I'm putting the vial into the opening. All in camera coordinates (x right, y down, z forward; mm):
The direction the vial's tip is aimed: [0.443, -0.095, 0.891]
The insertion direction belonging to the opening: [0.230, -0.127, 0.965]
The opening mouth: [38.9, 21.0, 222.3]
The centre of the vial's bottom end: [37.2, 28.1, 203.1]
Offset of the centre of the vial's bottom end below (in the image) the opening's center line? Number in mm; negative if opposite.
4.5
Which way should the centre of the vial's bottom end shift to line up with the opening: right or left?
left
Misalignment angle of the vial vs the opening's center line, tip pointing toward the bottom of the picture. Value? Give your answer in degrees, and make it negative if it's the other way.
1.3
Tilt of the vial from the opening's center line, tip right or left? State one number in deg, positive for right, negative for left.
13.0
